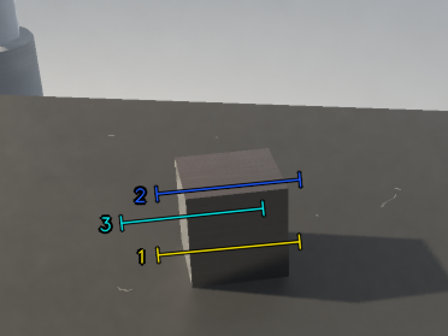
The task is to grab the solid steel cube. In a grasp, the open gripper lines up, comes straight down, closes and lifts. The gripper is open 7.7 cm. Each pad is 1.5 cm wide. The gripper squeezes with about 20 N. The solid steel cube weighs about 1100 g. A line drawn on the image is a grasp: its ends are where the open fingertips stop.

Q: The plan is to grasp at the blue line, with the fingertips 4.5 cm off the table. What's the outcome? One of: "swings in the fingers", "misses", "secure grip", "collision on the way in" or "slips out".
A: secure grip
